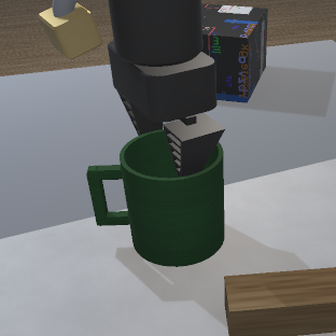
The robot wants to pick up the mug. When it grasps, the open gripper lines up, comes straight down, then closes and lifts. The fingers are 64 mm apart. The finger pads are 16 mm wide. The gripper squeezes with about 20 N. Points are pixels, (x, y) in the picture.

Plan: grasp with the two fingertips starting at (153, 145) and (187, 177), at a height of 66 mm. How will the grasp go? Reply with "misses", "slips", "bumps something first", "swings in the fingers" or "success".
success
